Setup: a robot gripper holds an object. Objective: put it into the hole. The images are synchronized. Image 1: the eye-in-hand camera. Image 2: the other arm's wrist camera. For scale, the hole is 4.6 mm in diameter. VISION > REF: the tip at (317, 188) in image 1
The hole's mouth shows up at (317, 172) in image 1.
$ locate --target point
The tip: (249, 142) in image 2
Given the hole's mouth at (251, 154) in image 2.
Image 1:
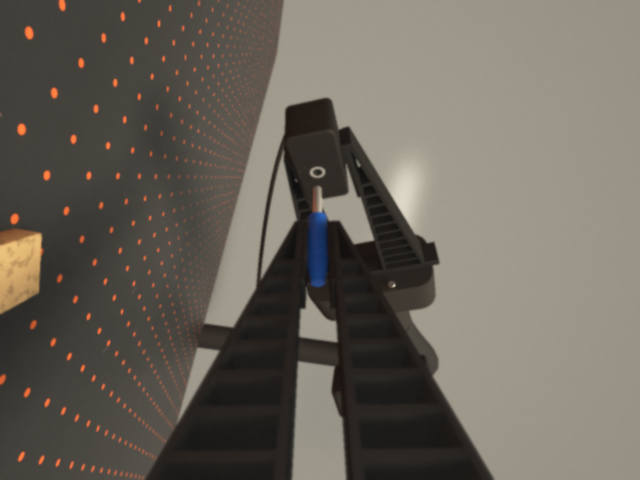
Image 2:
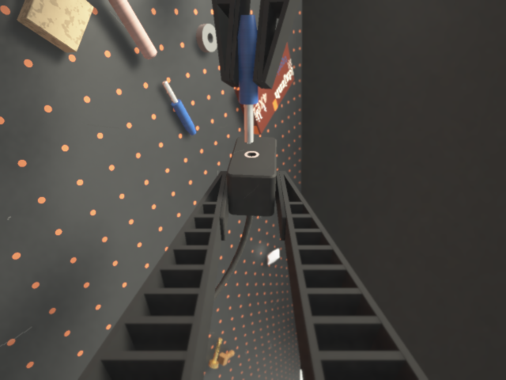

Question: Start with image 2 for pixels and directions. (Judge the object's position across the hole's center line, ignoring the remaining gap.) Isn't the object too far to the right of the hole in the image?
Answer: No
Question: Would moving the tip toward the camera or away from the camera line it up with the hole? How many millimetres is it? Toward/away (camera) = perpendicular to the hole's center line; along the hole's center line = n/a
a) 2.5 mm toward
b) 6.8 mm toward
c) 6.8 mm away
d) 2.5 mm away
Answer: d
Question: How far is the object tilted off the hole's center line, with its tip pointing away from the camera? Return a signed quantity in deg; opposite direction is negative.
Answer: -5.0
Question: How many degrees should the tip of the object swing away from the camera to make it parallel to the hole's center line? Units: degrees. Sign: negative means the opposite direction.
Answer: 5.0
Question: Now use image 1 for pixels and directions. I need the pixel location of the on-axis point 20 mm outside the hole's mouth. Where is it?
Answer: (319, 206)
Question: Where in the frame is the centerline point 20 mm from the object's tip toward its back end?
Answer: (317, 221)
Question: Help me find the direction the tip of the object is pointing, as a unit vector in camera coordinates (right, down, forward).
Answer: [-0.01, -0.79, 0.61]
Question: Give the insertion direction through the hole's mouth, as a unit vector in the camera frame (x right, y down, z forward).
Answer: [-0.04, -0.84, 0.55]
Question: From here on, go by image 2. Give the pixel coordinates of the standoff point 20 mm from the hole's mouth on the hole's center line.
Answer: (251, 113)
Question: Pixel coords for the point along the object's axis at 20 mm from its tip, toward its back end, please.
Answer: (248, 97)
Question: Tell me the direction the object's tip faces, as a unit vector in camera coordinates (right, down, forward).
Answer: [0.00, 0.88, 0.48]
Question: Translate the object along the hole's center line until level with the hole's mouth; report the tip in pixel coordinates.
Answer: (249, 156)
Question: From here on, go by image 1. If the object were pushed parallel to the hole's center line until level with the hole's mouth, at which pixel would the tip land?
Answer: (316, 176)
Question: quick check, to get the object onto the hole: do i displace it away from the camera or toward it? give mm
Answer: toward the camera, 2.8 mm
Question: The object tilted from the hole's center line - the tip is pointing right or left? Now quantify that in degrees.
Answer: 1.4° right
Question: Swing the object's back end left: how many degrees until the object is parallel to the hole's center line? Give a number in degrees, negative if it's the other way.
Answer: -1.4
